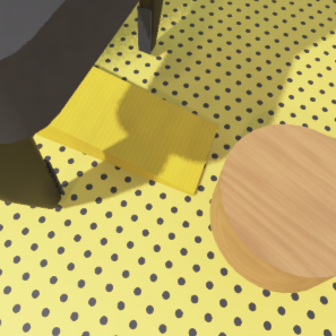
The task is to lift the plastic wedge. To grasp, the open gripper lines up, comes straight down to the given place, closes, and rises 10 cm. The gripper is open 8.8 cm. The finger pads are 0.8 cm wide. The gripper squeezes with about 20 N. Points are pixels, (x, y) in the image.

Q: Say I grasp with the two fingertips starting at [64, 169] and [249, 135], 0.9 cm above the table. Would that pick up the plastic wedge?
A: No
